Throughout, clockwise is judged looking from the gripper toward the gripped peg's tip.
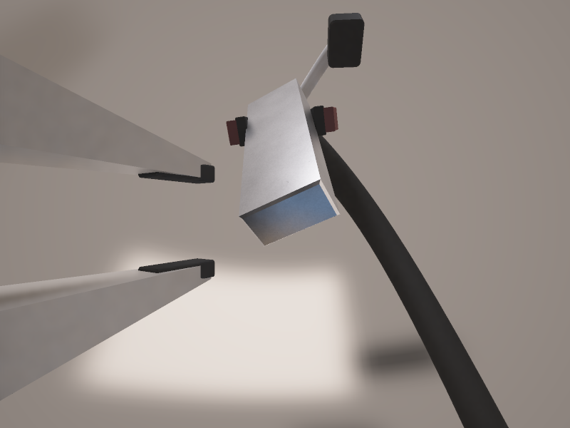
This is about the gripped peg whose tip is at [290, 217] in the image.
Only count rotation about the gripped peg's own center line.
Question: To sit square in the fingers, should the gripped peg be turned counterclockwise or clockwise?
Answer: Counterclockwise
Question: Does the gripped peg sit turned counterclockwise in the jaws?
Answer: No
